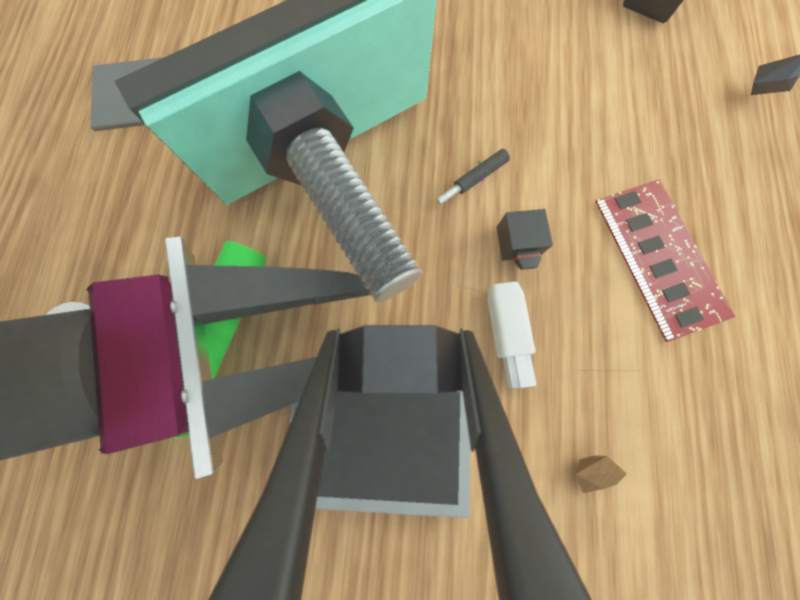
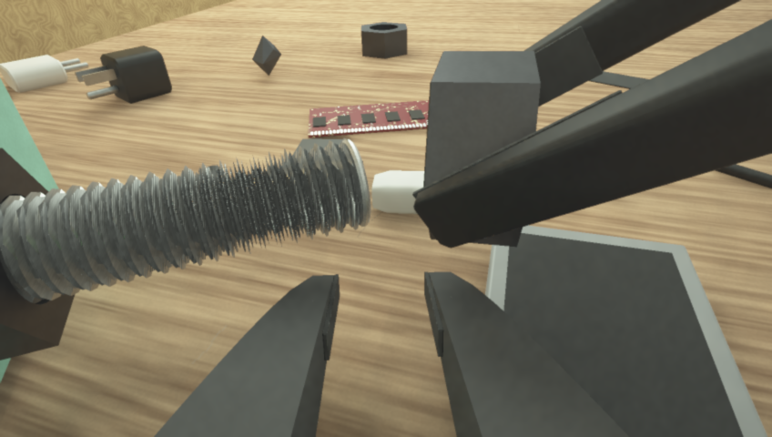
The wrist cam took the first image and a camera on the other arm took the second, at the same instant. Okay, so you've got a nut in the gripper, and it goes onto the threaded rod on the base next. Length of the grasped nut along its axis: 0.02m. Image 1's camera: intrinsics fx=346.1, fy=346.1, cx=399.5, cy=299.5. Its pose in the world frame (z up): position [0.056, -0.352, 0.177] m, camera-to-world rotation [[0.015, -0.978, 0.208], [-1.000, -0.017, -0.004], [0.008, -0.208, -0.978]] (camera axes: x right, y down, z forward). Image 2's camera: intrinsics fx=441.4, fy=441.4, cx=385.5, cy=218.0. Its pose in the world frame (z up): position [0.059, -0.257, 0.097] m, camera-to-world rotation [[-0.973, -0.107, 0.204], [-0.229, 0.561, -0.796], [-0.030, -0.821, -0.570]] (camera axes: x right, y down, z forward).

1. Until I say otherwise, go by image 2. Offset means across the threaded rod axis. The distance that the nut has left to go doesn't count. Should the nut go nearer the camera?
No

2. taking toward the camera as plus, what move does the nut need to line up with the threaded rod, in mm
-14.7 mm

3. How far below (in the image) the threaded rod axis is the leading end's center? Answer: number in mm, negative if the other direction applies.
-4.9

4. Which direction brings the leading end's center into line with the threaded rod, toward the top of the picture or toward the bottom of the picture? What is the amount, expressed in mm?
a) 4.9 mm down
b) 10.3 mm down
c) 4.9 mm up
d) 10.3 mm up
a

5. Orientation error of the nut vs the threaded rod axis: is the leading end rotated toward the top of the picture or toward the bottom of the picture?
Up

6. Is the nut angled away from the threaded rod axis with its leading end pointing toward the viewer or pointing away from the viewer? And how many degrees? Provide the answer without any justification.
Away, 29 degrees

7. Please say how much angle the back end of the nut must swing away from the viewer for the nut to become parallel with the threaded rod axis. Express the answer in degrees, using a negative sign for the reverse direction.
29
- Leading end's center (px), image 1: [400, 333]
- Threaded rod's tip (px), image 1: [399, 287]
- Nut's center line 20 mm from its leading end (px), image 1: [400, 390]
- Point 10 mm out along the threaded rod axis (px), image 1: [412, 308]
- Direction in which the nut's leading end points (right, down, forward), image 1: [0.00, -0.97, 0.23]
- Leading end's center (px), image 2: [436, 147]
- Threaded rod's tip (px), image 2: [357, 182]
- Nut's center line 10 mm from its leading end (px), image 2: [478, 149]
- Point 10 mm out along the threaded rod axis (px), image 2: [393, 175]
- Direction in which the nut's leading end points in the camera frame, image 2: [-0.98, -0.08, 0.21]
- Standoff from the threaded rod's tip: 17.1 mm
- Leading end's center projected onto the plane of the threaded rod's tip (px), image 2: [367, 160]
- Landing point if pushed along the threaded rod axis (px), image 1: [375, 294]

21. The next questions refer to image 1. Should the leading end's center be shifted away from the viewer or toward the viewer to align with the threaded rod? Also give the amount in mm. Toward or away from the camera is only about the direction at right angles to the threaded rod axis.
Away, 12.5 mm

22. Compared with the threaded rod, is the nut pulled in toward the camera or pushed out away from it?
Pulled in

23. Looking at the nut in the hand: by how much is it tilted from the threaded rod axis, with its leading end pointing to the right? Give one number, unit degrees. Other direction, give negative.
32

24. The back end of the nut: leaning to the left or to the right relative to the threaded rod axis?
Left
